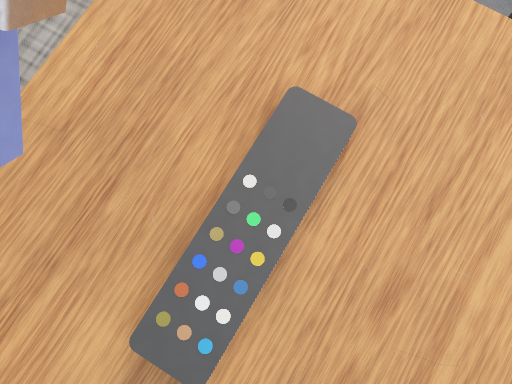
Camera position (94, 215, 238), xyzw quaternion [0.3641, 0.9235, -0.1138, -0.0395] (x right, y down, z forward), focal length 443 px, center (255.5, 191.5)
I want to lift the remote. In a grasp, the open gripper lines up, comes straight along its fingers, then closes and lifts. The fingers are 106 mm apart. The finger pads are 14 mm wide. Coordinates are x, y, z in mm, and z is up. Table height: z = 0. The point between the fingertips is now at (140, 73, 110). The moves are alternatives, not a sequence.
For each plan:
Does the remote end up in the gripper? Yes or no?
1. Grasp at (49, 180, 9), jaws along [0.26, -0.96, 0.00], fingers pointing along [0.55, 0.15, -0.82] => Yes
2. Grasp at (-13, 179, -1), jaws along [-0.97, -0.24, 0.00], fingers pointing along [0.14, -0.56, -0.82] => No
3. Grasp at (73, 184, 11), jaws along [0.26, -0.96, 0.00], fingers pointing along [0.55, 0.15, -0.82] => Yes
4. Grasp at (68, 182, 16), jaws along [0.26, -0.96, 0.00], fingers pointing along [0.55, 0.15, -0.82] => Yes
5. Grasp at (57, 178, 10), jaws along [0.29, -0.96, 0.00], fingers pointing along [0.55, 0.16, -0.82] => Yes
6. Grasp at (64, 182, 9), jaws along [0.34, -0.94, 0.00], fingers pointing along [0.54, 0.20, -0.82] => Yes
